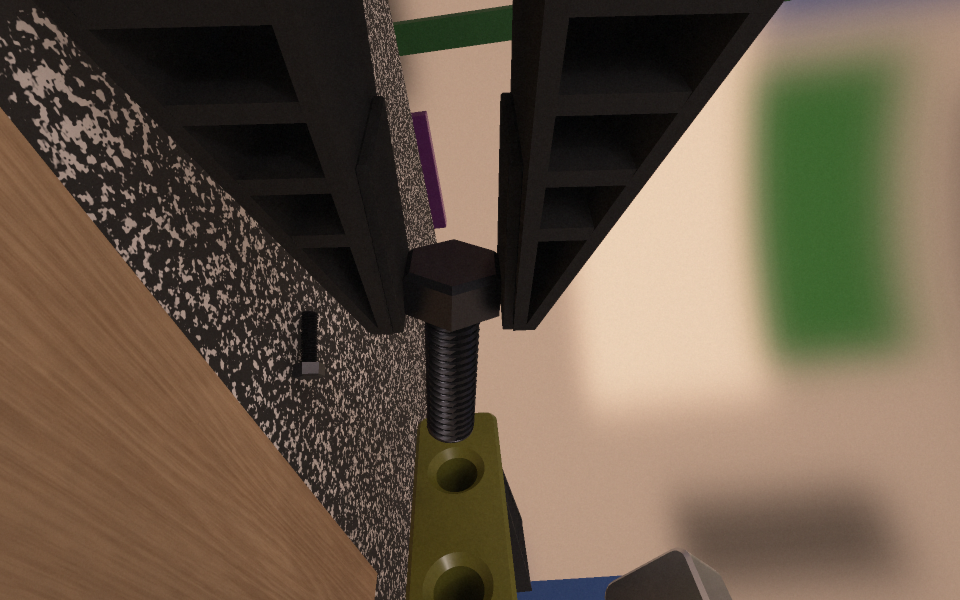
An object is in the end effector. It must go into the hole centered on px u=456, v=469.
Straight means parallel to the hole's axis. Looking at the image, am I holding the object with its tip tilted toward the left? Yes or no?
Yes
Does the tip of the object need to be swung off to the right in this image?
Yes.
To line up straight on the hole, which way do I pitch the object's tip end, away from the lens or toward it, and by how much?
Toward the lens, 2.8°
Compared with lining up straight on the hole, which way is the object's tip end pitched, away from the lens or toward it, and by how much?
Away from the lens, 2.8°
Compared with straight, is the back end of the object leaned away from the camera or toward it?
Toward the camera
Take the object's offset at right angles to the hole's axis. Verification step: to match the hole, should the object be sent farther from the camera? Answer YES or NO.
YES
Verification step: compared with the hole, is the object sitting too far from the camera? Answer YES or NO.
NO
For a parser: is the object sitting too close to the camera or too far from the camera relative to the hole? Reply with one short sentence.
It is too close to the camera.
